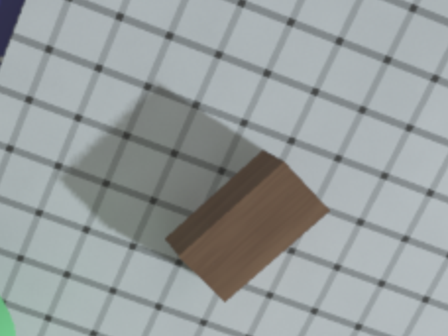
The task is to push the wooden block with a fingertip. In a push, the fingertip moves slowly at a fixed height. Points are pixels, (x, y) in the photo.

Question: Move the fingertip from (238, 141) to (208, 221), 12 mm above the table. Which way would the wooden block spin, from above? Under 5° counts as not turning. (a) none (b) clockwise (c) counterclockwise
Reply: c
